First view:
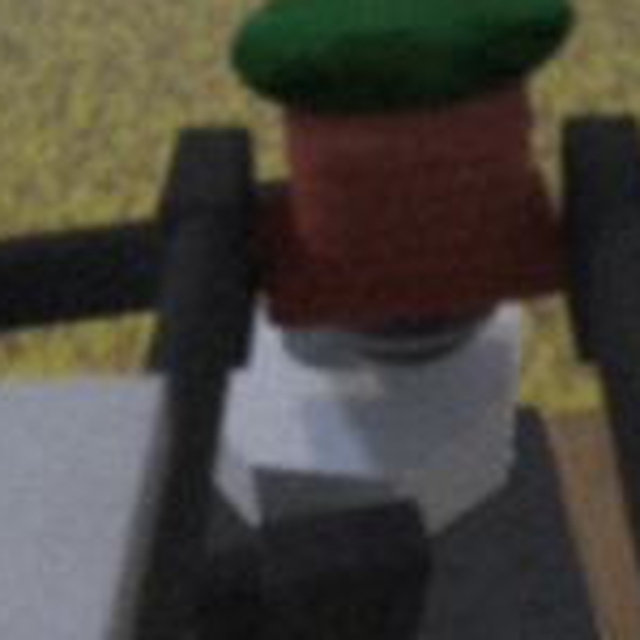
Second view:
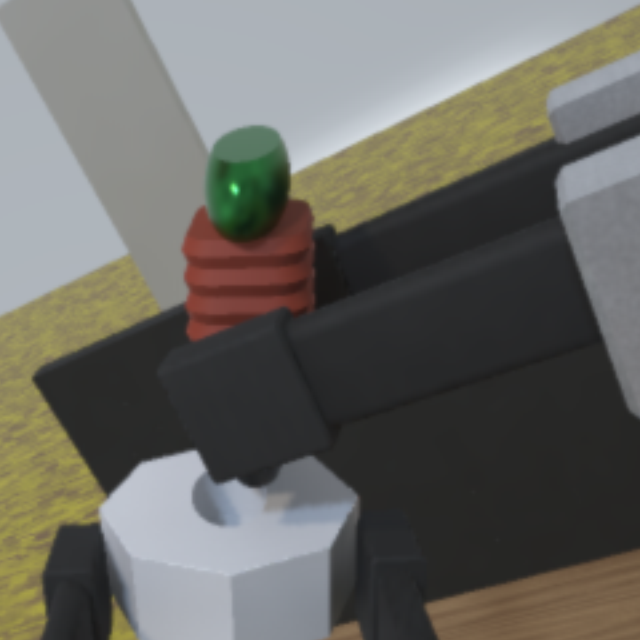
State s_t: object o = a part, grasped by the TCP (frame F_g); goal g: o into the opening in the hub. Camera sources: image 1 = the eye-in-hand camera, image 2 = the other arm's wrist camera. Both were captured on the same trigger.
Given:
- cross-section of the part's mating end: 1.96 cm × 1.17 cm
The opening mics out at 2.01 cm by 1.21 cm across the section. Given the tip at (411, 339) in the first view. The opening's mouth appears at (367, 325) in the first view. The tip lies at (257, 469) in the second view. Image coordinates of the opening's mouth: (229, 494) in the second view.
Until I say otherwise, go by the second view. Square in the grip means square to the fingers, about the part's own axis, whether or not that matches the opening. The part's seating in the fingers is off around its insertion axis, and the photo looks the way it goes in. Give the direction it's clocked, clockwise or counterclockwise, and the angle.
counterclockwise, 7°
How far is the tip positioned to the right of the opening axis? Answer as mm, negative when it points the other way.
4.7
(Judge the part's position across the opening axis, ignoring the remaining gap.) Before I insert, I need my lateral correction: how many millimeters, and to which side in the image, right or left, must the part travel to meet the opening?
4.7 mm, left
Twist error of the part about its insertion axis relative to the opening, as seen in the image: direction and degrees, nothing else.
clockwise 7°
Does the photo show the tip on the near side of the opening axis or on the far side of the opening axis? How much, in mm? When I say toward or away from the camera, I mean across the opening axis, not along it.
3.9 mm to the far side
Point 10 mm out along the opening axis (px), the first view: (363, 271)
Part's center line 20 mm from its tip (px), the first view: (407, 223)
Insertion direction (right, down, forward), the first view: [0.09, 0.66, 0.74]
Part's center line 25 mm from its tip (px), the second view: (252, 323)
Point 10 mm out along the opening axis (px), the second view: (226, 438)
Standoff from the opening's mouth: 2.2 mm
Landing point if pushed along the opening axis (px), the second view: (257, 481)
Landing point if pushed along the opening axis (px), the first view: (411, 351)
